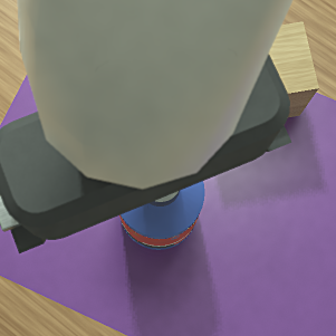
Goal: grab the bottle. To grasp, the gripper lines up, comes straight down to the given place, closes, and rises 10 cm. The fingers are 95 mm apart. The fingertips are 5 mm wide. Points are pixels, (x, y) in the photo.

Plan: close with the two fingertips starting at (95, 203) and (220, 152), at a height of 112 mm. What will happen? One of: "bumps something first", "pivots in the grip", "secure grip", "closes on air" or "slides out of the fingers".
secure grip
